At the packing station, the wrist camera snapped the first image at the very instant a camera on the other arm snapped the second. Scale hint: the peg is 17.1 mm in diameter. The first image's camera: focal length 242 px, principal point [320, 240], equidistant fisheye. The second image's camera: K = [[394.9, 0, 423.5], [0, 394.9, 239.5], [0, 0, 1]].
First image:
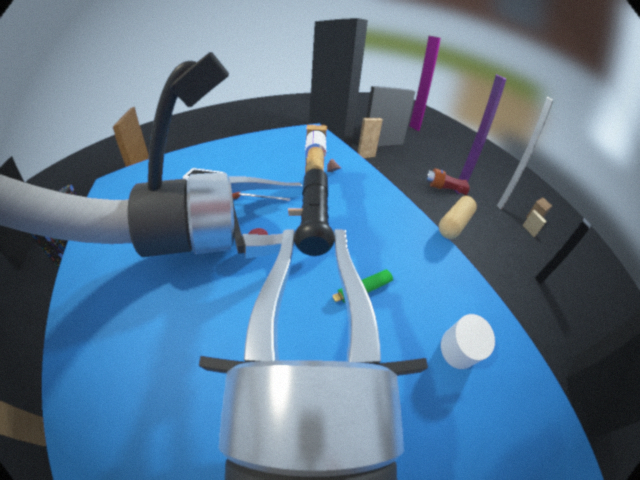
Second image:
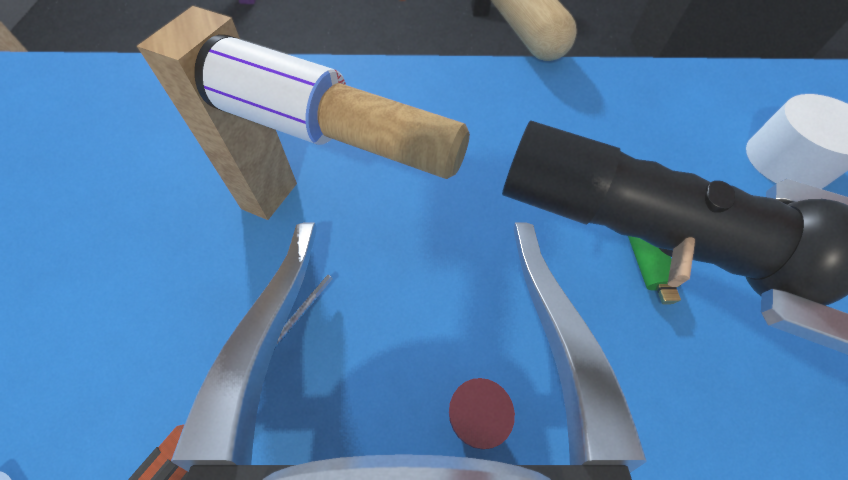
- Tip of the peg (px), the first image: [314, 173]
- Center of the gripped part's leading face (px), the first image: [315, 178]
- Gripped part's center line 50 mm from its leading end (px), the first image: [314, 215]
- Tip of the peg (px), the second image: [461, 153]
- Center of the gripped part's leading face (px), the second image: [515, 158]
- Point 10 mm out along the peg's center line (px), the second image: [493, 164]
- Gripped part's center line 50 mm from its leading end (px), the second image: [701, 220]
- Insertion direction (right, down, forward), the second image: [-0.91, -0.36, 0.19]
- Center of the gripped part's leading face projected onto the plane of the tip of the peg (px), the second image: [464, 141]
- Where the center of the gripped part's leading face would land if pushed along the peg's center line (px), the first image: [316, 169]
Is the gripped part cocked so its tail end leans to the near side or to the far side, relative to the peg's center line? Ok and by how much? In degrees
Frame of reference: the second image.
0 degrees
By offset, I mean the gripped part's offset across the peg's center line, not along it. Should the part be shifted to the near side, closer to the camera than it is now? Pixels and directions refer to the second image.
No
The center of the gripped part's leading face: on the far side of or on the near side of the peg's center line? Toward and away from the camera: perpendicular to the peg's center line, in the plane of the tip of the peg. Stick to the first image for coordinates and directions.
Near side
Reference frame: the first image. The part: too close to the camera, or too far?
Too close
